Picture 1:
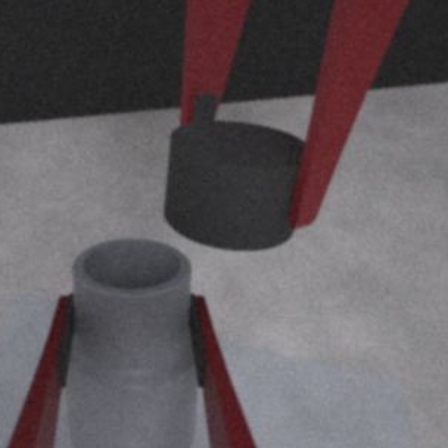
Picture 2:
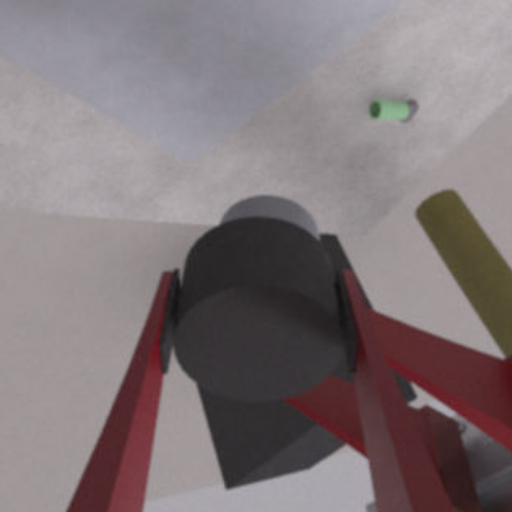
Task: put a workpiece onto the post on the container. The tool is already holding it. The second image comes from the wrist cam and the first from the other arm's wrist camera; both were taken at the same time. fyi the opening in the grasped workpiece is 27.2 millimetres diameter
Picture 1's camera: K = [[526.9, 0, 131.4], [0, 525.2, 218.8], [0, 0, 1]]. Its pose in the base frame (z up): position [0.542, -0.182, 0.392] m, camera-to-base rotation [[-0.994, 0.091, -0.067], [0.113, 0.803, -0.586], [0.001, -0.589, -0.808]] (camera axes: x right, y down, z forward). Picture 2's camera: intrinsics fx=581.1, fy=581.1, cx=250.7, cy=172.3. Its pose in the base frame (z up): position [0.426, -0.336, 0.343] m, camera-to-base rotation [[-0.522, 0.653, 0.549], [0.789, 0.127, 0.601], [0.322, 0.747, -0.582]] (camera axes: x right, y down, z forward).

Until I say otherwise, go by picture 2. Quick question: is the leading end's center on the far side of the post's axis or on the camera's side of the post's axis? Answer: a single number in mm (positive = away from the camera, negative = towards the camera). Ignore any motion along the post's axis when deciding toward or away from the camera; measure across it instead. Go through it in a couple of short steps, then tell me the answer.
Picture 2: leading end at x=257, y=274, post at x=257, y=355
Picture 1: leading end at x=227, y=218, post at x=131, y=263
Let g be the gap along the axis, d the offset away from picture 2's camera, and s the offset to the right in picture 2
s ≈ -1.8 mm
In picture 2 it looks -16.8 mm out along the axis: 0.78 g + 0.63 d = -16.8
In picture 1 it looks 11.1 mm out along the axis: 0.88 g - 0.27 d - 0.4 s = 11.1
Solving: g = 2.6 mm, d = -29.9 mm
So: -29.9
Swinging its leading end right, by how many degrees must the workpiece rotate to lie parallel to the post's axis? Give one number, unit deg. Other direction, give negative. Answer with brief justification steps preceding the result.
Leading end at x=257, y=274
20 mm back along its center line: x=258, y=347
If it were straight, that would be at x=249, y=347
The difference has a component of 8.7 px right
At about 5.29 px/mm, that's 8.7 / 5.29 = 1.6 mm
Its back end leans asin(1.6 / 20) = 5° that way, so its leading end points left
So: 5
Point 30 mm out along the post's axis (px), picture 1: x=131, y=129
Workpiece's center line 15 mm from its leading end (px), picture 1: x=236, y=162
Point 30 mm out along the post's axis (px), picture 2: x=246, y=472
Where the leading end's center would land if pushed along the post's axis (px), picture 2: x=258, y=265
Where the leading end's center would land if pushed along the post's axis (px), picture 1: x=226, y=228
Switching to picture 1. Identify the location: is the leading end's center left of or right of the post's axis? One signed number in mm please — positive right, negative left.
21.7
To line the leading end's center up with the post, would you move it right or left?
Left
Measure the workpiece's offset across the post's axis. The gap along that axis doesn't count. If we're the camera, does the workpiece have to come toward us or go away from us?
toward us
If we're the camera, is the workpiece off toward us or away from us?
away from us
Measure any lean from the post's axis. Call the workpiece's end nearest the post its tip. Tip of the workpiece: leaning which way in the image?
Left
